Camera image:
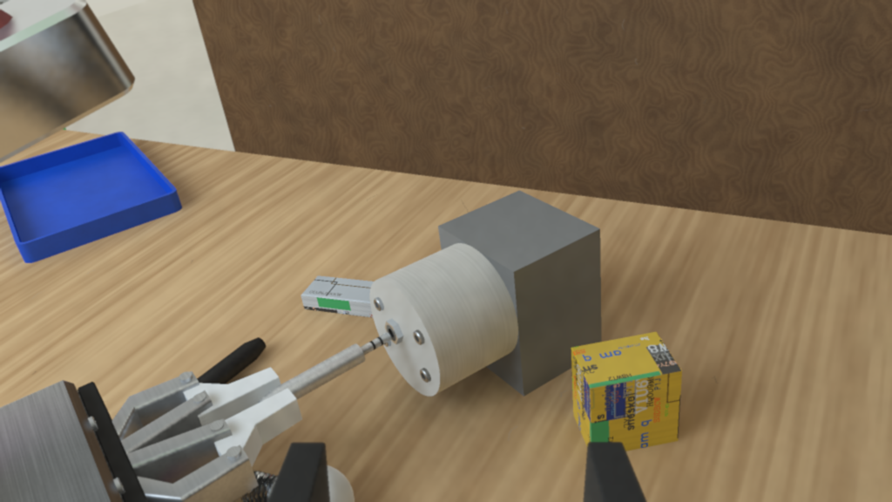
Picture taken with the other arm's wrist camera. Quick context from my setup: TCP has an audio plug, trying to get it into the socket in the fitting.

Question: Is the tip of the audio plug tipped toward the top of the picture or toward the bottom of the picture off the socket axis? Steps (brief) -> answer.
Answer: Tip at [389, 335]
30 mm back along its center line: [323, 373]
If it were straight, that would be at [320, 370]
The difference has a component of 3.5 px toward the bottom of the picture
At about 2.73 px/mm, that's 3.5 / 2.73 = 1.3 mm
Its rear end leans asin(1.3 / 30) = 2° that way, so its tip points toward the top of the picture
=> Up

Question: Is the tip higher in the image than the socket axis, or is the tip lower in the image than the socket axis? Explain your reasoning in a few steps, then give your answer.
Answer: Tip at [389, 335], socket at [391, 332]
Gap along the axis ≈ 1.2 mm
Pushed straight in, it lands at [392, 334]
Its miss has a component of 1.9 px toward the bottom of the picture
Scale that way ≈ 2.59 px/mm
Offset = 1.9 / 2.59 = 0.7 mm
=> Lower
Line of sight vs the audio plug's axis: 68 degrees
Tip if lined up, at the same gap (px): [388, 334]
